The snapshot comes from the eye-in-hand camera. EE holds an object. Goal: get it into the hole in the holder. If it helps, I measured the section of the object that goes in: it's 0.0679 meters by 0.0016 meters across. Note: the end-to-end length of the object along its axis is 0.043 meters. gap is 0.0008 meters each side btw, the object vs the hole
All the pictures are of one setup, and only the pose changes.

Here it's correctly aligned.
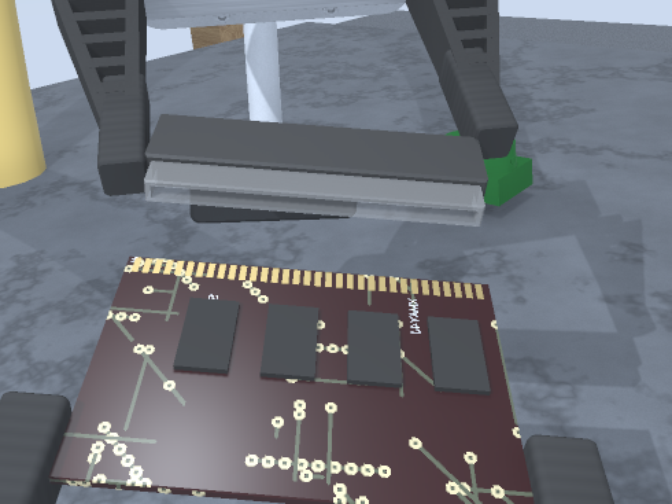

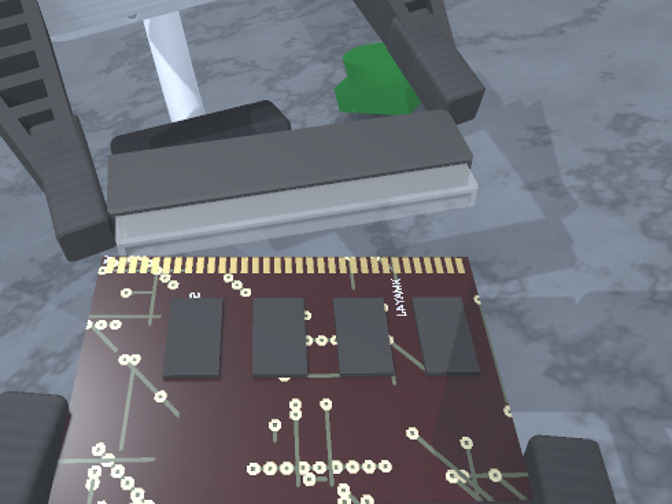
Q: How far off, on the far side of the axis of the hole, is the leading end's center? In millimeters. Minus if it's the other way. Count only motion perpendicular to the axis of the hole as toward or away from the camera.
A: -2
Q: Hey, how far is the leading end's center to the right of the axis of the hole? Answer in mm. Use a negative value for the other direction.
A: -5
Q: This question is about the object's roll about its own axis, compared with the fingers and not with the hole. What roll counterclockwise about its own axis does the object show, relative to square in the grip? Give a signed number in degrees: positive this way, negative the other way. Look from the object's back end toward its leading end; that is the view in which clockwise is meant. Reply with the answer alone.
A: -0.9

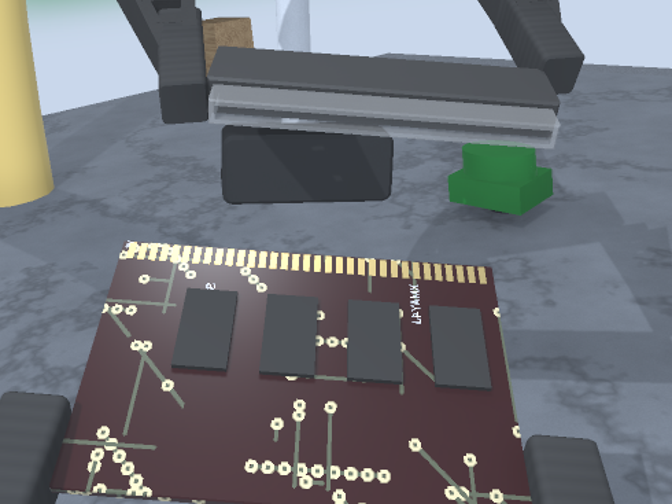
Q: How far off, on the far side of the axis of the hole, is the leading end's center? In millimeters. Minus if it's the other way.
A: +13
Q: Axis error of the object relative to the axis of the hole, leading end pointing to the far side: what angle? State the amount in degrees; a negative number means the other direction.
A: -12.2
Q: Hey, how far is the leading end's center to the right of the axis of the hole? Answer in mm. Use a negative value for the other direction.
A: -14
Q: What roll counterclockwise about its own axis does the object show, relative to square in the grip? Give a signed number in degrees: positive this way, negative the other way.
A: -0.1

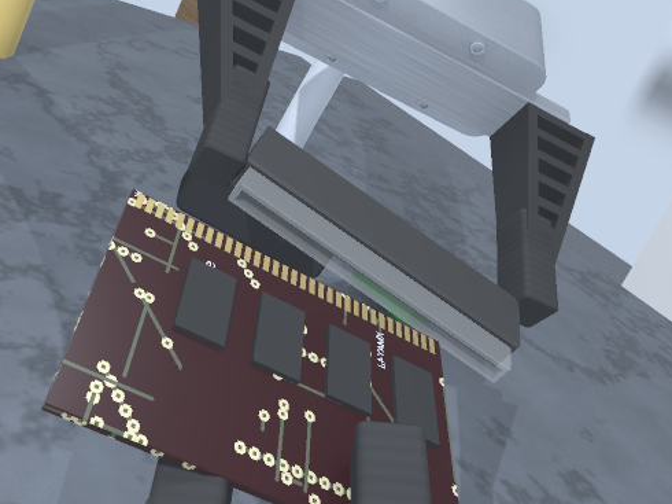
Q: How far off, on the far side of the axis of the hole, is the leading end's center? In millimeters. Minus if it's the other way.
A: -13
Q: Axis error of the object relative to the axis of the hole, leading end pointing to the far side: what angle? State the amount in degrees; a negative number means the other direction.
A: -4.4
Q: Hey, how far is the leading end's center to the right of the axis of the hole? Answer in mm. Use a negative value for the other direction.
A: -15
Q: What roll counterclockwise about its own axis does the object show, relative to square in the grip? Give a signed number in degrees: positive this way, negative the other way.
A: -29.3

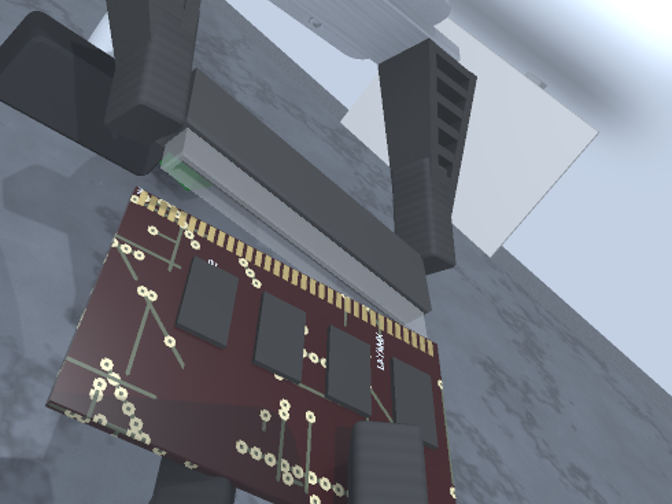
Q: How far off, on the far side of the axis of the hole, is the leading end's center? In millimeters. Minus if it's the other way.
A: -3
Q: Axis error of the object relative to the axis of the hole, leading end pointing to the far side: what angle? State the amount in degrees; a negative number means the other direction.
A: +4.6
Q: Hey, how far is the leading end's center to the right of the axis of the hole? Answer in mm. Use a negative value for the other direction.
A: -3
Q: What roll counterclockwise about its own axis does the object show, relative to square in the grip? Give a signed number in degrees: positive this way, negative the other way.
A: -30.6

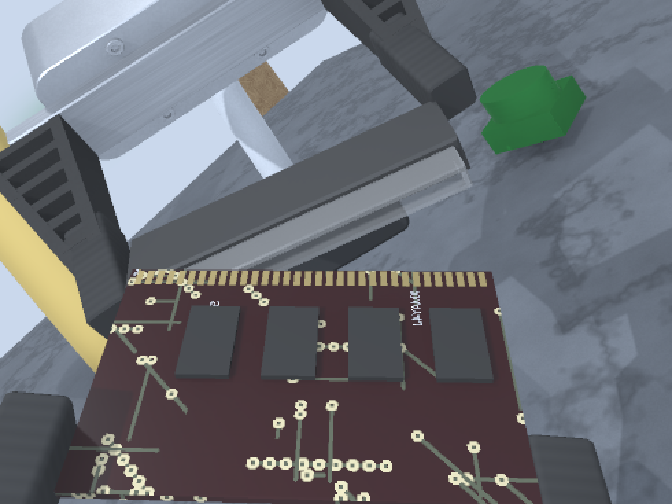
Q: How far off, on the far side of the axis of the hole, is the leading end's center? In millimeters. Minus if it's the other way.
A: 0
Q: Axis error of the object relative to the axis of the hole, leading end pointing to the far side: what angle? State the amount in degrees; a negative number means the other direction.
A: -3.0
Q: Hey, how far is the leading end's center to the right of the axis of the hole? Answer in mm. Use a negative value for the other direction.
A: +1
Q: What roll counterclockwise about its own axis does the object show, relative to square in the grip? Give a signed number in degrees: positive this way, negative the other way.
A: +5.8

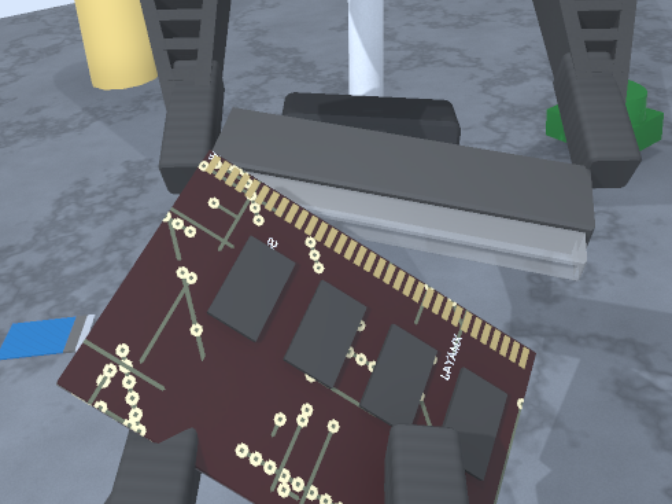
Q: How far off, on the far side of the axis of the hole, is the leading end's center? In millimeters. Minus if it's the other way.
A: -5
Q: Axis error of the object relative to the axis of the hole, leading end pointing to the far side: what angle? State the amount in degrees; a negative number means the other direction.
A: -11.2
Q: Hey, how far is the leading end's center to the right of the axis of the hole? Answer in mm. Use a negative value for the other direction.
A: -2
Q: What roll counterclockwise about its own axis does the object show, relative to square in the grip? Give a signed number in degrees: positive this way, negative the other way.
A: -19.3

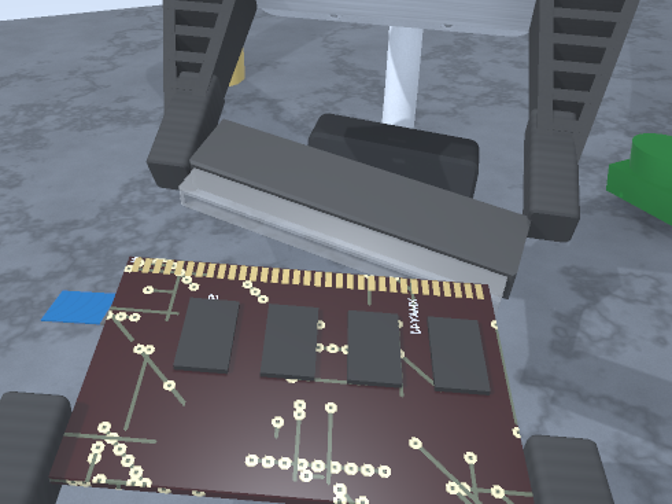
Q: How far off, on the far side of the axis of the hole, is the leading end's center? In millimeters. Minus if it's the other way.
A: -9
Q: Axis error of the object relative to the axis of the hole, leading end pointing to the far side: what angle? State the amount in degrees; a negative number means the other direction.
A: +13.3
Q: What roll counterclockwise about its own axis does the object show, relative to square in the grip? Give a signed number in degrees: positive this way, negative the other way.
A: 0.0
